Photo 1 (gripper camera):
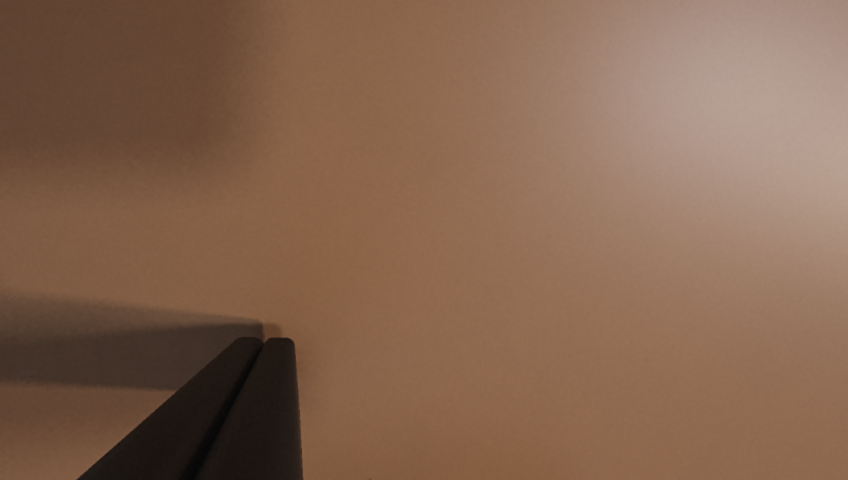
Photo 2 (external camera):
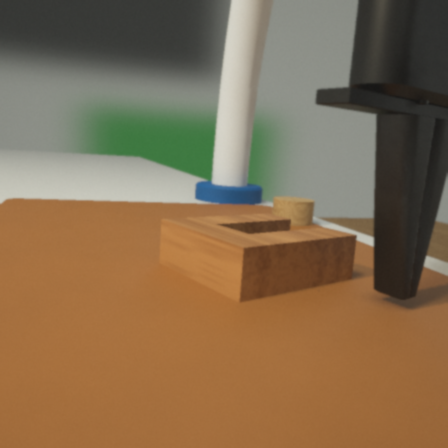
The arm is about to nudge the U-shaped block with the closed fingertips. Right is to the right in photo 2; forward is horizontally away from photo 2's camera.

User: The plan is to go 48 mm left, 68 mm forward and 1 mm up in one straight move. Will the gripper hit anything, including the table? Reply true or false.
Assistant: true
